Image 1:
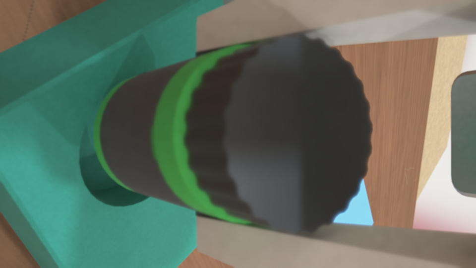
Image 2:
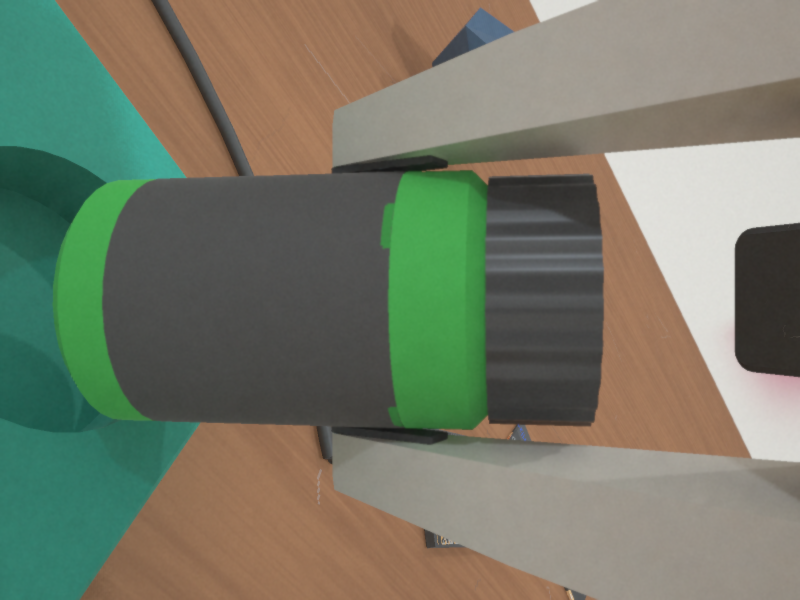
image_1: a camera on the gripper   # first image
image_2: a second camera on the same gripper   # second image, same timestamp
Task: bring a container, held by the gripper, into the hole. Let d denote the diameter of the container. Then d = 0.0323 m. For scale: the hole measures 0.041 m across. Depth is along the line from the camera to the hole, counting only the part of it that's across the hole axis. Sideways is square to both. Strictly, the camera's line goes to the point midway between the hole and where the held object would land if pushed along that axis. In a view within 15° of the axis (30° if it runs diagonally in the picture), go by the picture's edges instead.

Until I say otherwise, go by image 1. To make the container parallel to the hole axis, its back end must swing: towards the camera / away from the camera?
Away

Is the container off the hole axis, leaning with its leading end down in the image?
Yes

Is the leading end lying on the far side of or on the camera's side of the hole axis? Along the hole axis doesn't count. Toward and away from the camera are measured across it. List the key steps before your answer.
Image 1: leading end at (151,133), hole at (142,141)
Image 2: leading end at (119,300), hole at (60,285)
Let g be the gap along the axis, d the offset away from image 1's camera, and s the offset downward in image 1
s ≈ -2.9 mm
In image 1 it looks 1.3 mm out along the axis: 0.71 g + 0.7 d + 0.01 s = 1.3
In image 2 it looks 5.2 mm out along the axis: 0.62 g - 0.56 d + 0.55 s = 5.2
Solving: g = 6.6 mm, d = -4.8 mm
Final answer: Camera's side

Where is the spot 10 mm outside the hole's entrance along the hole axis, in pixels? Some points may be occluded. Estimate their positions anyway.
(165,152)

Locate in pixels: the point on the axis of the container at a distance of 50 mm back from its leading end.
(259,133)

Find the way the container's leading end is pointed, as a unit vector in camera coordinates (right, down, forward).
[-0.55, 0.00, 0.83]

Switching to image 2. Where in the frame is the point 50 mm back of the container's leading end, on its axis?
(486,300)

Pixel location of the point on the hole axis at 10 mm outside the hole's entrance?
(105,261)

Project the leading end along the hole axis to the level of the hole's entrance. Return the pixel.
(89,314)

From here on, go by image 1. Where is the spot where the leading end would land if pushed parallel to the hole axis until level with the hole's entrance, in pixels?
(135,126)

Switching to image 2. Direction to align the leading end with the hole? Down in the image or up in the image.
Up

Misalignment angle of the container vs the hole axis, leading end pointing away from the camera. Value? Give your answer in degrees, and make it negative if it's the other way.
-14

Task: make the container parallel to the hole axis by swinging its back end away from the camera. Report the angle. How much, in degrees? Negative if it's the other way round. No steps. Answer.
-14
